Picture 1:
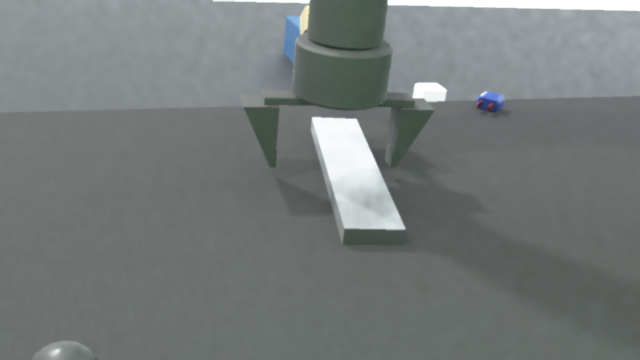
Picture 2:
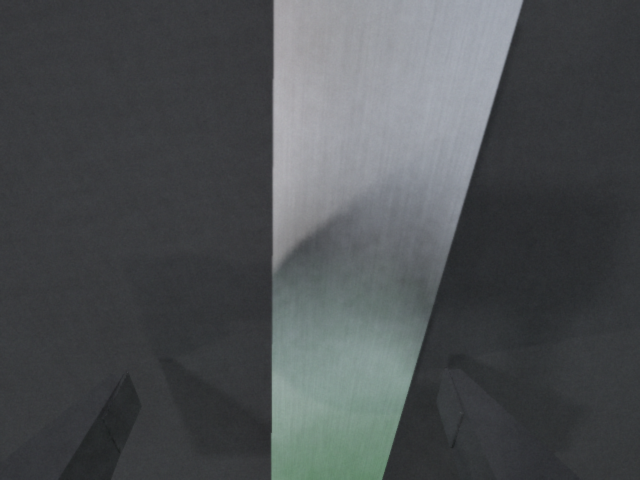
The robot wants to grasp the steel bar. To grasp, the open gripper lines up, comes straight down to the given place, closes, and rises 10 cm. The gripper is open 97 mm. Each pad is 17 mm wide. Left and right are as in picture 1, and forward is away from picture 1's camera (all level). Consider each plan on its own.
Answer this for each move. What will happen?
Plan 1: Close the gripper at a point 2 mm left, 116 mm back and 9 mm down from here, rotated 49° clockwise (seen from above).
The fingers miss it, and close on air.
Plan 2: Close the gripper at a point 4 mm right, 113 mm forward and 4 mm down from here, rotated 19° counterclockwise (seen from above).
It slips out as the fingers close.
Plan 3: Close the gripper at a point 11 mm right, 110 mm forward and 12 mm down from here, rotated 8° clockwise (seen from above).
It swings in the fingers, since they grip too far from its center of mass.
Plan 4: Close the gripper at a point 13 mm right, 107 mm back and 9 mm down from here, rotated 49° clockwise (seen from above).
It slips out as the fingers close.
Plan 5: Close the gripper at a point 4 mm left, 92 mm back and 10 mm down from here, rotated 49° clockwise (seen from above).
It slips out as the fingers close.
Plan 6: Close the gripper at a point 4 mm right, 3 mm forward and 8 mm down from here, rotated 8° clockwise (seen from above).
It's held firmly, and lifts cleanly.
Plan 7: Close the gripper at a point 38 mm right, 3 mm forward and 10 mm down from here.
It's held firmly, and lifts cleanly.
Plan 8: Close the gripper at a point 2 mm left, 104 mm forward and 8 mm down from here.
It swings in the fingers, since they grip too far from its center of mass.
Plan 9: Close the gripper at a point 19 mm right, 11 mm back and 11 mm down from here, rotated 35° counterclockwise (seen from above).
It slips out of the fingers as they lift.
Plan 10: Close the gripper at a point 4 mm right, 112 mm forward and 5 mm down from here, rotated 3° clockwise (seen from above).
It swings in the fingers, since they grip too far from its center of mass.
